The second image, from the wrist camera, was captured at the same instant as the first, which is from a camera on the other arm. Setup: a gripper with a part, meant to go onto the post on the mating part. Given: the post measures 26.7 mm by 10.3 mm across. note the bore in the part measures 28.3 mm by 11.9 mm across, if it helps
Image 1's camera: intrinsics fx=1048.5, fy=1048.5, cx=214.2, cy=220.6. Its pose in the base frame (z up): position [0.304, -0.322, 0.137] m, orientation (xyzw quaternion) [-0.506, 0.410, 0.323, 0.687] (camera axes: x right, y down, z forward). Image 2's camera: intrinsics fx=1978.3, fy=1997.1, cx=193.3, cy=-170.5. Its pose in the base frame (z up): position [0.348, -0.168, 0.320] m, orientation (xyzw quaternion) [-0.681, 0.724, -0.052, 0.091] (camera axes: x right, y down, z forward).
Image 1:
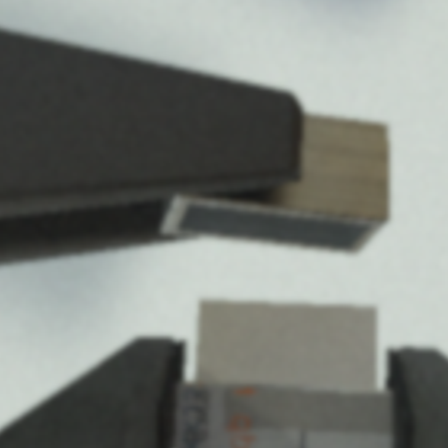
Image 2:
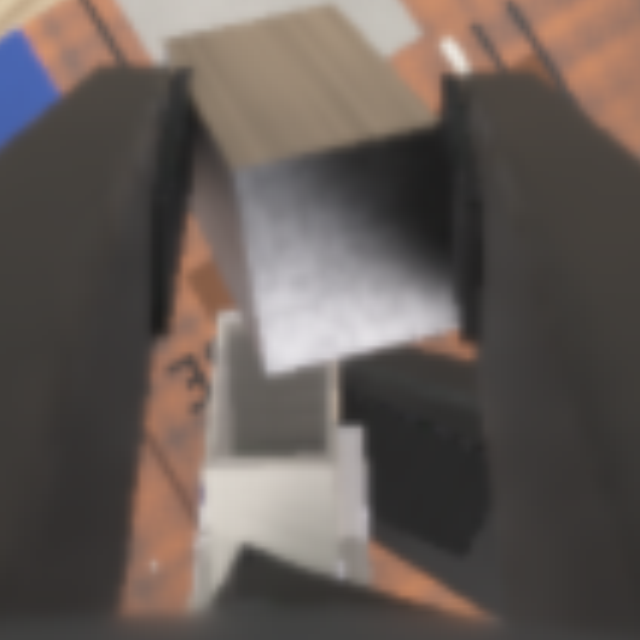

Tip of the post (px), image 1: (287, 309)
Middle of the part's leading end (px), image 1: (272, 228)
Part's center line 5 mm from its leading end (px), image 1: (273, 197)
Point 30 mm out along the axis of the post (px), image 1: (292, 127)
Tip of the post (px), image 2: (271, 382)
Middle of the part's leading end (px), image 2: (319, 265)
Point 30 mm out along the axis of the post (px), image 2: (247, 42)
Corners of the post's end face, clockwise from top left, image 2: (218, 312), (331, 307), (334, 465), (202, 470)
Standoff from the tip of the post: 12 mm
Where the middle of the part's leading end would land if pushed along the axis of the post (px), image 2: (327, 396)
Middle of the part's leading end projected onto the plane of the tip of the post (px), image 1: (270, 302)

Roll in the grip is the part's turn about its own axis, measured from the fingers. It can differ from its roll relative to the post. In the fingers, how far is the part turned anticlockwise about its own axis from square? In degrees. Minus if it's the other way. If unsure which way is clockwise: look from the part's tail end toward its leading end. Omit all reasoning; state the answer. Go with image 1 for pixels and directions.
14

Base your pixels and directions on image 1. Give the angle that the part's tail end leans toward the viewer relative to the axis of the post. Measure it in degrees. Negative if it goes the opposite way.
-5

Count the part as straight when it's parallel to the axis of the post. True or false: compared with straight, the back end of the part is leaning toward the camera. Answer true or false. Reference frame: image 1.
false

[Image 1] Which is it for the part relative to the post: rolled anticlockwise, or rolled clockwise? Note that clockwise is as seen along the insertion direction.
Anticlockwise

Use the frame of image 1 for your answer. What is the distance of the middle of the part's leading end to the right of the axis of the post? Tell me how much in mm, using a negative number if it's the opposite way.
-3

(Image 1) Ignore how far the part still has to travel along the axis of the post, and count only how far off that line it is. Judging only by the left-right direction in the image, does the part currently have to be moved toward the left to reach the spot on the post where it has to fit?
No

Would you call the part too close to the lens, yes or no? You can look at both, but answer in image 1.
Yes

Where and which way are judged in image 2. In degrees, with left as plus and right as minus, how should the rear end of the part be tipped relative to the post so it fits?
-5°
